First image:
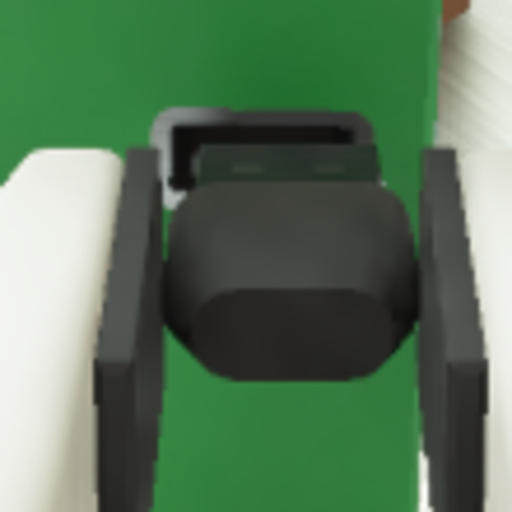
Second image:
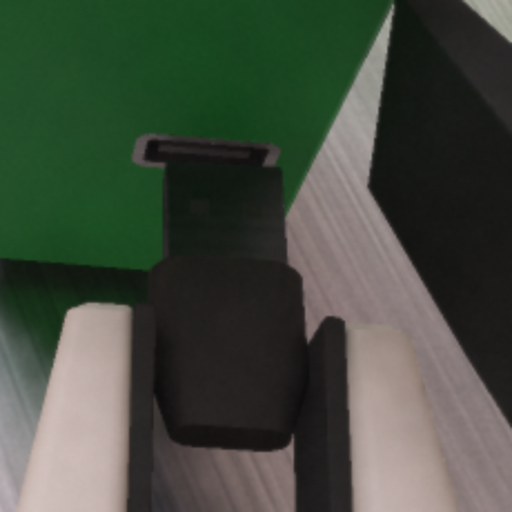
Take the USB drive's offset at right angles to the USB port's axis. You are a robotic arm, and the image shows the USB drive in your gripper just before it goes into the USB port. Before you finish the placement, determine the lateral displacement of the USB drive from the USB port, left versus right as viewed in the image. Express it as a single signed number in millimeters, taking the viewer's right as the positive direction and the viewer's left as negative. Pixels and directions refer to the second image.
+1.7 mm
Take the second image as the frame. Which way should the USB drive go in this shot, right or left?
It should go left.
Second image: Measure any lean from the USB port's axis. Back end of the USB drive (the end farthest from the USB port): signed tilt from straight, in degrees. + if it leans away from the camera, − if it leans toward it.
-7°
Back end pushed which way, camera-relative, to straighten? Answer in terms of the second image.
Away from the camera.
